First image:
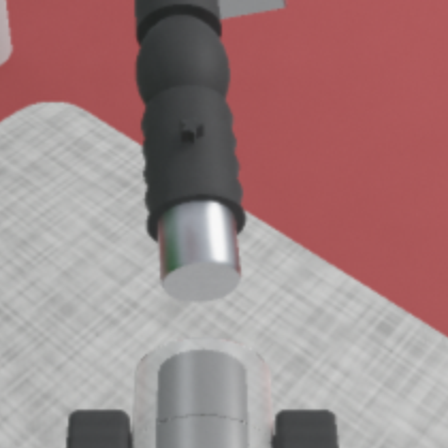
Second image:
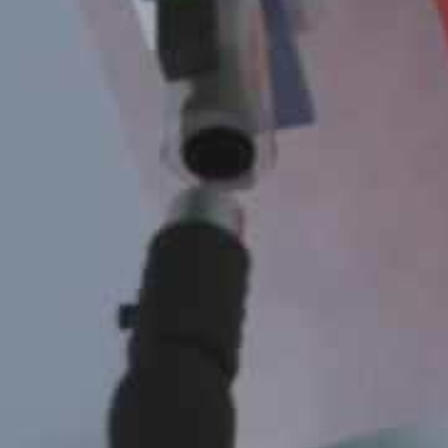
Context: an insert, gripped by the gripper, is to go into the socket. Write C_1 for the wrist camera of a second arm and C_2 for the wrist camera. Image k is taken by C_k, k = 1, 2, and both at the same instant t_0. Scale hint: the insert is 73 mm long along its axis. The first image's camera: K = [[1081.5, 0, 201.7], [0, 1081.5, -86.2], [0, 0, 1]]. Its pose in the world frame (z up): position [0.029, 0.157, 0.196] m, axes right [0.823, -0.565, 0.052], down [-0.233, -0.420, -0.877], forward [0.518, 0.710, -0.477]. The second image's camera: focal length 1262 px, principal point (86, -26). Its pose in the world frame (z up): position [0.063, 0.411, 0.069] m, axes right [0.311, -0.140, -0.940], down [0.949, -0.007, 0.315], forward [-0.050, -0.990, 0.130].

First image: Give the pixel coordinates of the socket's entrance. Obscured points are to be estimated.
(202, 375)
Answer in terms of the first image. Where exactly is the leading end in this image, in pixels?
(201, 282)
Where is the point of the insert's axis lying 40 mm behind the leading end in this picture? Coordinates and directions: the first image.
(180, 49)
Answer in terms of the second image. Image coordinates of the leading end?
(206, 214)
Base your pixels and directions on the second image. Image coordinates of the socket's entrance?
(218, 154)
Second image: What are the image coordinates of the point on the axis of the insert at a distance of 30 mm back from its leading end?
(177, 386)
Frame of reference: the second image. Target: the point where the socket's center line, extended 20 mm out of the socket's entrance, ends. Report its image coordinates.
(223, 257)
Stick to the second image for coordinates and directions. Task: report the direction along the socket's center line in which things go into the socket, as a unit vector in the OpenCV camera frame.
[0.05, -0.56, 0.83]
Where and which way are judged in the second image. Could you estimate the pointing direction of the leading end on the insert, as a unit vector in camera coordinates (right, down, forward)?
[0.19, -0.51, 0.84]
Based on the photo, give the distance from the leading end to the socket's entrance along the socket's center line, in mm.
11.7 mm
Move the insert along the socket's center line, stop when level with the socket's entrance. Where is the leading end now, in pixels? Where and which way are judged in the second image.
(204, 156)
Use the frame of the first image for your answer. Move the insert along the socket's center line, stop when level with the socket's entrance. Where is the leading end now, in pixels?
(201, 365)
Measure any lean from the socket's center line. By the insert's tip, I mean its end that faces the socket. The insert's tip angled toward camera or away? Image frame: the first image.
away
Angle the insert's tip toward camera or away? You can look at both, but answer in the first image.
toward
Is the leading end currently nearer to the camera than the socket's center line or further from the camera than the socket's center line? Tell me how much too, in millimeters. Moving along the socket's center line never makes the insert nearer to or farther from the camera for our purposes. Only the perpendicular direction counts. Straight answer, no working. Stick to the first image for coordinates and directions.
nearer, 2.1 mm
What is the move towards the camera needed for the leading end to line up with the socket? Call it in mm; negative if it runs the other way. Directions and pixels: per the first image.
-2.1
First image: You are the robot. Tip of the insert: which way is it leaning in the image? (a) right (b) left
a
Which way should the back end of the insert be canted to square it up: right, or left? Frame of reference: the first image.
It should be canted right.
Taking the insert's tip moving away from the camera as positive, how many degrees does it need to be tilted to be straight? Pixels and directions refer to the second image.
-3.3°
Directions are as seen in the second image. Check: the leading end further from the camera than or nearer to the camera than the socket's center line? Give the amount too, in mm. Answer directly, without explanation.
further, 0.4 mm
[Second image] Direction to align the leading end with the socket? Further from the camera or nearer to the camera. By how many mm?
nearer, 0.4 mm
